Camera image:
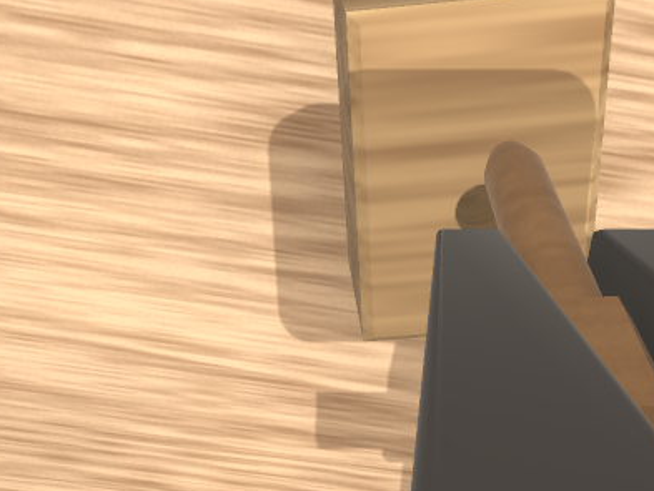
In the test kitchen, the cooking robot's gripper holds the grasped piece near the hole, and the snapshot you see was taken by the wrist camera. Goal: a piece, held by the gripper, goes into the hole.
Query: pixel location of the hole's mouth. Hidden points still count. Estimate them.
[484, 211]

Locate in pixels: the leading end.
[508, 159]

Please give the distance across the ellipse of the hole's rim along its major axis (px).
59

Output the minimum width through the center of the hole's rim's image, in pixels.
51

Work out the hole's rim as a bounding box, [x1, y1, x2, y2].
[456, 184, 513, 237]

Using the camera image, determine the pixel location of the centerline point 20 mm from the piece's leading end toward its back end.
[534, 230]

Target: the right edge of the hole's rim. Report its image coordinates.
[513, 211]

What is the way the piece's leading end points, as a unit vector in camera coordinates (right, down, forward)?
[0.07, -0.55, 0.83]

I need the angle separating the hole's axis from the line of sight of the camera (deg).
26.9

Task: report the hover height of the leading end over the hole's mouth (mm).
7.9

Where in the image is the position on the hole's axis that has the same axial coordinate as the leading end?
[496, 232]

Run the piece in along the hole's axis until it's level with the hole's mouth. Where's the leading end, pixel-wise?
[495, 141]

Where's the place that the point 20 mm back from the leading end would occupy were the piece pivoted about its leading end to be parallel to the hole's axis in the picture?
[549, 215]

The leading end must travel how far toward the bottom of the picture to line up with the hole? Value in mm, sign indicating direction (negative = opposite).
11.5

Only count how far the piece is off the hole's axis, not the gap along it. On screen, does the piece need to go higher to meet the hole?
No

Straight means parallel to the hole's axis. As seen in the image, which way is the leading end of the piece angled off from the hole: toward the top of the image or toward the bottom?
top
